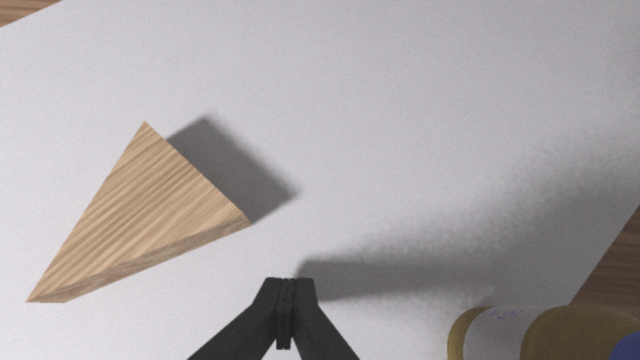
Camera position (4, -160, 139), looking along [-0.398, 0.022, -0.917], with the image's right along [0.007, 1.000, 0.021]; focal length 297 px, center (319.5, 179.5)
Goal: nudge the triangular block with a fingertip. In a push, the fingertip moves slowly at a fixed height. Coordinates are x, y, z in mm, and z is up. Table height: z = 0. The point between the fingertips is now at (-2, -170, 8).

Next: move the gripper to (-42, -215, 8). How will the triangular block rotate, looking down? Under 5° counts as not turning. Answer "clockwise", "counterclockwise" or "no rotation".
counterclockwise
